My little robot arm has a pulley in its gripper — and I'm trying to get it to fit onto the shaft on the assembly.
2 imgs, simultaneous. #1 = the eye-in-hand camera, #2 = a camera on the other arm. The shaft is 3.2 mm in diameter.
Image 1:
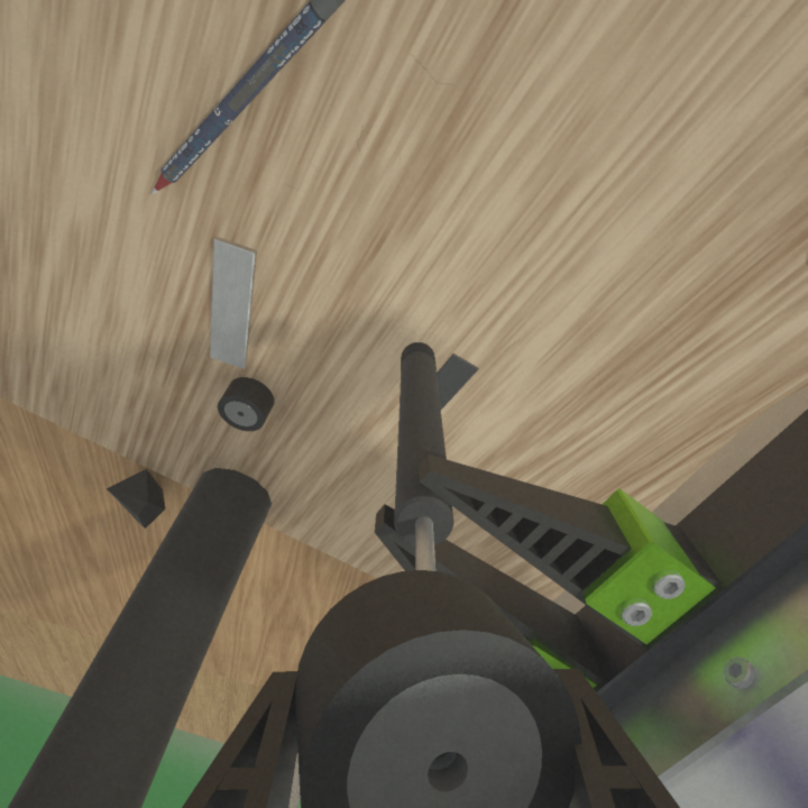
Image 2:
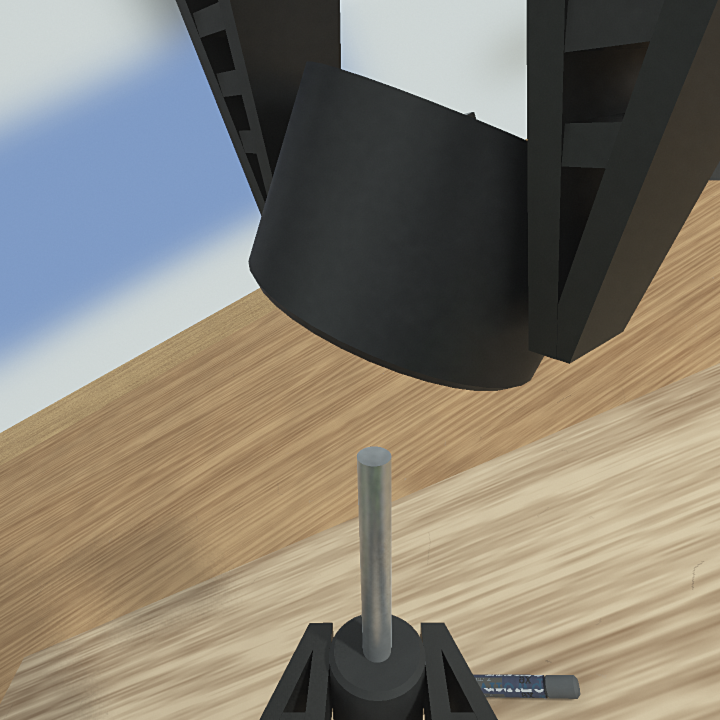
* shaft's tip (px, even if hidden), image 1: (428, 630)
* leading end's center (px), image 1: (409, 677)
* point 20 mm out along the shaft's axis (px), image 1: (432, 764)
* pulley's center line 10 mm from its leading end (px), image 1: (430, 729)
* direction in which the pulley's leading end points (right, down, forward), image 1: [-0.21, -0.08, 0.97]
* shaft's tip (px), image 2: (374, 456)
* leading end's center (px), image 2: (391, 314)
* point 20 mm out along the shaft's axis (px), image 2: (370, 239)
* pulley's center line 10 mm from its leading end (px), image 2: (435, 208)
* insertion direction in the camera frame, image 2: [0.02, 0.91, 0.41]
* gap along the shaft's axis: 12.2 mm
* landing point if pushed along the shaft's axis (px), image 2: (391, 429)
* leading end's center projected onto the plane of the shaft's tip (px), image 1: (409, 606)
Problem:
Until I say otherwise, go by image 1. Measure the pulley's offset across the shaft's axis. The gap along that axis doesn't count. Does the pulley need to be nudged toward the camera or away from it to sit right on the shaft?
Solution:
Away from it
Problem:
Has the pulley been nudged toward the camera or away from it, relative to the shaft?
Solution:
Toward it
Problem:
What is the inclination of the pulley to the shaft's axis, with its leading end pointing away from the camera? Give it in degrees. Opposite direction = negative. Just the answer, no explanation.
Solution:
17.8
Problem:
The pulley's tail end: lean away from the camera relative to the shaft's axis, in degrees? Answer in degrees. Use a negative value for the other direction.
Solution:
-17.8
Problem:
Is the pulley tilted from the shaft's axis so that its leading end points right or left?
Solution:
left
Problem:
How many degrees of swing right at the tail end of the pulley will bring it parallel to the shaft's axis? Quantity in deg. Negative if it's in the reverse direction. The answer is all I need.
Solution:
-13.0
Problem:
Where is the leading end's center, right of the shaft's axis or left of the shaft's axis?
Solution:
left
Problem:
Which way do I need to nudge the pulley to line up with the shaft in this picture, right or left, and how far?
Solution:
Right, 2.5 mm
